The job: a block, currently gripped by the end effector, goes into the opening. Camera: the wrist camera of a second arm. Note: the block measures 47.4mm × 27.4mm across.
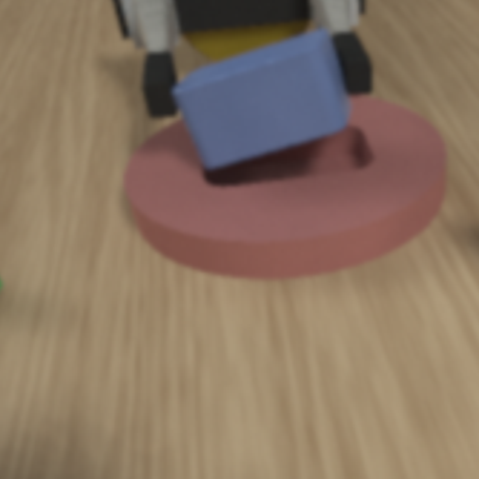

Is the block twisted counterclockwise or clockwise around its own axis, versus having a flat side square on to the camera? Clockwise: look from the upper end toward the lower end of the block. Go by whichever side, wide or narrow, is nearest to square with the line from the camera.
clockwise
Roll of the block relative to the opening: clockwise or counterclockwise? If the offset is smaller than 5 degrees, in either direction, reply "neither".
clockwise
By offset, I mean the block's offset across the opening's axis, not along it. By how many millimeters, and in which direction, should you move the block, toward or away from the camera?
3.5 mm away from the camera
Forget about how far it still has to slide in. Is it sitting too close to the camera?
Yes
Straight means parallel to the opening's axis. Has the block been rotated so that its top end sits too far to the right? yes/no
no
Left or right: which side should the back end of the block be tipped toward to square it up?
Right
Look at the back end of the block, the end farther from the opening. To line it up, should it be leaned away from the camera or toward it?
Toward it
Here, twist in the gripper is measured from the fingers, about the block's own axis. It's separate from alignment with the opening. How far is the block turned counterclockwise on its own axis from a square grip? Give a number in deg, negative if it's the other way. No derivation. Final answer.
-13.9
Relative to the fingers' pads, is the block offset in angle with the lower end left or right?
right
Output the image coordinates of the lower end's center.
[279, 137]
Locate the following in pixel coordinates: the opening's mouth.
[286, 154]
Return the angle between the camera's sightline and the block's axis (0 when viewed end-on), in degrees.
76.5 degrees
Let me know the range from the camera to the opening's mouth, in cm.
24.8 cm
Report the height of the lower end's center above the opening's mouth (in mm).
7.2 mm
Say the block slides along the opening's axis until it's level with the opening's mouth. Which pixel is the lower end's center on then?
[282, 159]
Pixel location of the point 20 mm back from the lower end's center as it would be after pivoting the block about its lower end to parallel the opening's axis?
[270, 73]
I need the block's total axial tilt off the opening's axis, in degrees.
16.5 degrees
